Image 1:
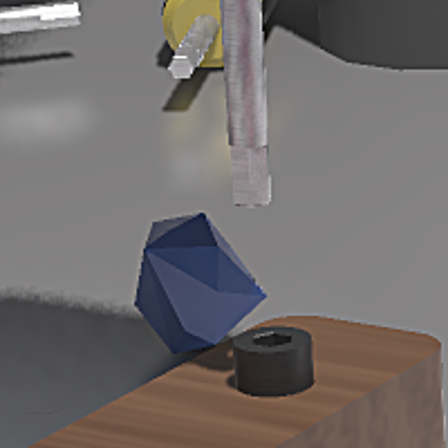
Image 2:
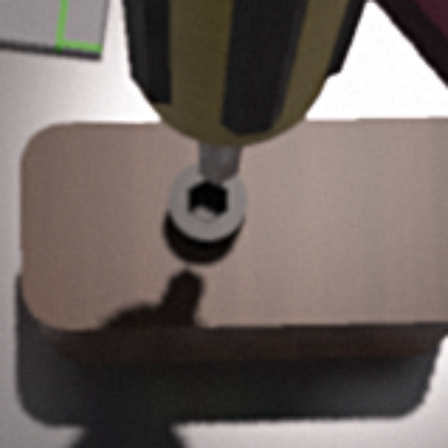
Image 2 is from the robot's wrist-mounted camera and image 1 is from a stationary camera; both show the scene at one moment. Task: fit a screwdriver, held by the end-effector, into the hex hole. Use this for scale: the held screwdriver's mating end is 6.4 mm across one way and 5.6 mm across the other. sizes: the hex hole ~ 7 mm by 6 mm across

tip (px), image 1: (252, 202)
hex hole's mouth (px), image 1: (272, 339)
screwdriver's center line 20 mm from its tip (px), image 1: (245, 81)
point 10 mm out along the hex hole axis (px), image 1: (268, 281)
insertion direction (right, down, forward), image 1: [0.00, 0.94, 0.34]
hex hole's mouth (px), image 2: (207, 200)
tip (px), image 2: (218, 164)
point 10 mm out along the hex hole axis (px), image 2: (209, 181)
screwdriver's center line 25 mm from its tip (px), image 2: (225, 100)
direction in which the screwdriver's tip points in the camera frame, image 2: [-0.01, 0.05, 1.00]
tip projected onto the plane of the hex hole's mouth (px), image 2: (213, 209)
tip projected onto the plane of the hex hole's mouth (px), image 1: (260, 339)
